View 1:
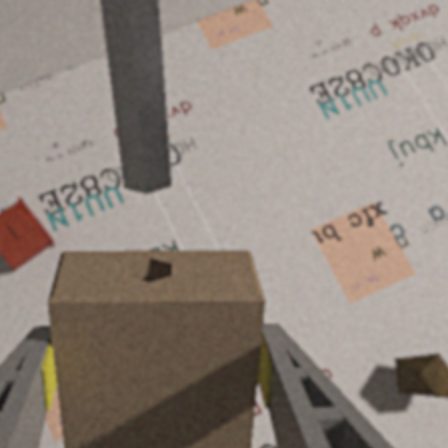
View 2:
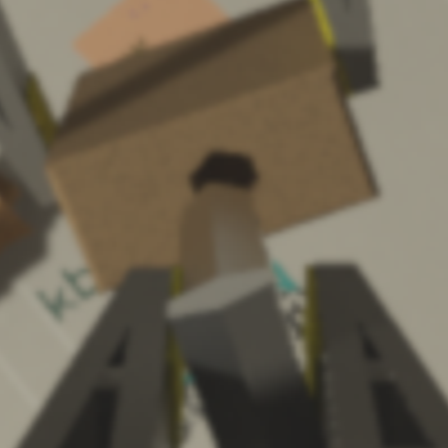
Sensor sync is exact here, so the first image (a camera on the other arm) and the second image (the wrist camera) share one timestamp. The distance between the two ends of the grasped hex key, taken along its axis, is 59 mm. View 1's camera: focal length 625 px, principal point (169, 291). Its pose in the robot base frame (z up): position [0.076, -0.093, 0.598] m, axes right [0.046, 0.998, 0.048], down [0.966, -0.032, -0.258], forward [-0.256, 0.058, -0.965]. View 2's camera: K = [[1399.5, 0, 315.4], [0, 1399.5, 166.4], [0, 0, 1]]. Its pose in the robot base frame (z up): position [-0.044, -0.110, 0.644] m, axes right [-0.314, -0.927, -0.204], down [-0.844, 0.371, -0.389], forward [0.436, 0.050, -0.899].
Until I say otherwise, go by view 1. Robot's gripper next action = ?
Swing the grasped hex key's back end 4 degrees right and 8 degrees away from the camera, pivoting on its tip. Move the grasped hex key 2 mm away from the camera. Then push it straight in.
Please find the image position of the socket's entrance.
(149, 269)
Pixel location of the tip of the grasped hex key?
(148, 183)
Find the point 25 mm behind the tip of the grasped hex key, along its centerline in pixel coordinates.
(134, 41)
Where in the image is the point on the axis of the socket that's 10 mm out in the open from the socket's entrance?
(148, 223)
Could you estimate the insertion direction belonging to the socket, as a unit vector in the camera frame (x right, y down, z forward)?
[0.00, 0.86, 0.52]
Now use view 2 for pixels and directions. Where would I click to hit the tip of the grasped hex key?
(221, 220)
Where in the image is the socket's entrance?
(226, 183)
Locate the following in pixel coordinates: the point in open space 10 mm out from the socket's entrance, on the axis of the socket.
(226, 208)
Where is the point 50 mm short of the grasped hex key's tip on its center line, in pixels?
(236, 333)
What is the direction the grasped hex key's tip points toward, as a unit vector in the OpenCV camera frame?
[-0.09, -0.15, 0.98]
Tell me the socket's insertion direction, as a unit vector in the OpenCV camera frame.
[-0.07, -0.31, 0.95]
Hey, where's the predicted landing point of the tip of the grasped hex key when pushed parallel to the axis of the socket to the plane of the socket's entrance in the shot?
(220, 171)
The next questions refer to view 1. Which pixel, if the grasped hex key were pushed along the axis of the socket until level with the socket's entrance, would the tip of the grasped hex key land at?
(150, 274)
